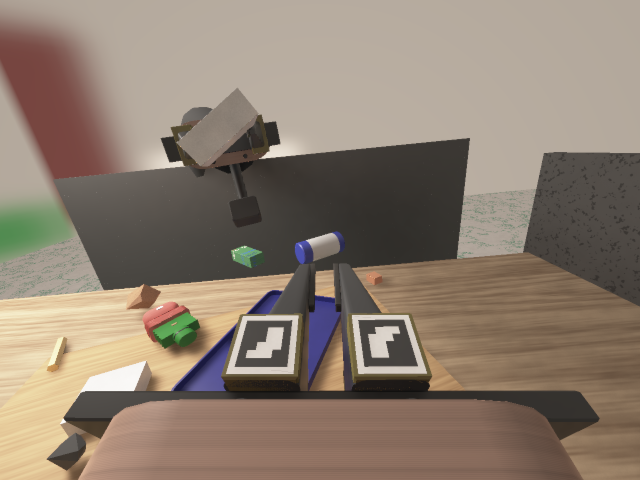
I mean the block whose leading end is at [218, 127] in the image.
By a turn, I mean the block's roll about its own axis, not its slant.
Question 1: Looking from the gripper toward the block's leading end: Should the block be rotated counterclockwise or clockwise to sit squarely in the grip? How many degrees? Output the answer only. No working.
counterclockwise, 31 degrees
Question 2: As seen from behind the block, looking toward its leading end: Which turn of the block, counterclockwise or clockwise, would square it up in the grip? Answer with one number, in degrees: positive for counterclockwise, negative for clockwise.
31
